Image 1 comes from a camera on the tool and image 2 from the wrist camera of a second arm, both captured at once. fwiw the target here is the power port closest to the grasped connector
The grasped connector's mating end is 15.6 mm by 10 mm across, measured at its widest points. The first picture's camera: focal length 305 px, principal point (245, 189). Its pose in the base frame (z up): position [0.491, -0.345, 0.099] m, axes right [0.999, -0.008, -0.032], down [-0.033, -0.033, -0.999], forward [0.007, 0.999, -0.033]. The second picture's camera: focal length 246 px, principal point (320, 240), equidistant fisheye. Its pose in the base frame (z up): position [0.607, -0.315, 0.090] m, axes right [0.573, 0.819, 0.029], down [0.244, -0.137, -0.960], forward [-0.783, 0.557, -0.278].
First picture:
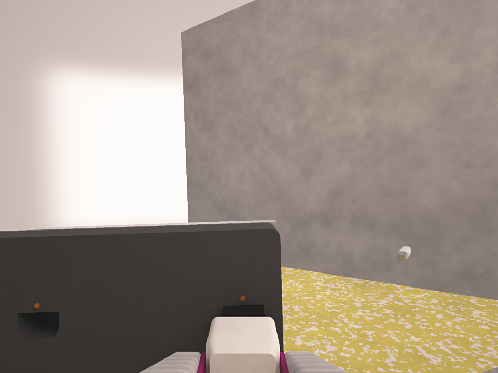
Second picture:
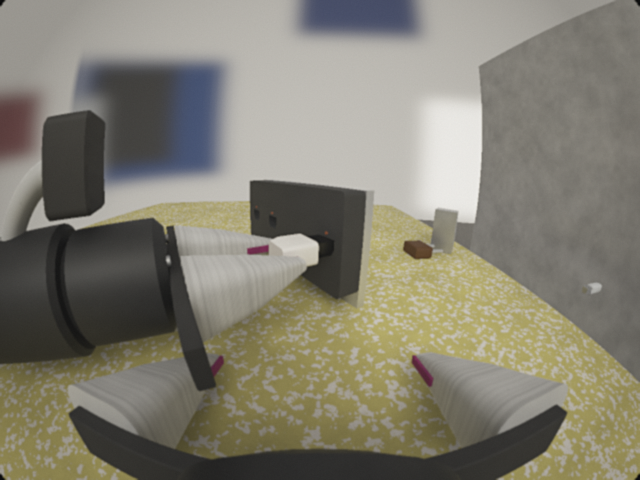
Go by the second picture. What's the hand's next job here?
It's lined up and straight, so guide it straight in.
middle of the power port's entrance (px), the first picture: (243, 318)
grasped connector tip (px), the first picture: (243, 318)
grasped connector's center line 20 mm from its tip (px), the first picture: (242, 345)
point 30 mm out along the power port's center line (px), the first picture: (243, 364)
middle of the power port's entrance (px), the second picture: (325, 245)
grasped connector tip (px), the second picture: (325, 245)
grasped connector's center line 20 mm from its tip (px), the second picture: (297, 250)
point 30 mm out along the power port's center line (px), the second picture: (282, 253)
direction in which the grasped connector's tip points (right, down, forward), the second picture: [0.82, -0.14, 0.55]
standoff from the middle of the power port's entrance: 0.0002 m
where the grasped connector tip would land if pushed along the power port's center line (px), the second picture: (325, 245)
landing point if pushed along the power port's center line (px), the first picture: (243, 317)

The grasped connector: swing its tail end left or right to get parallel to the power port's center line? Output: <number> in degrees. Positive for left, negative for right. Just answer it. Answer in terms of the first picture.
0
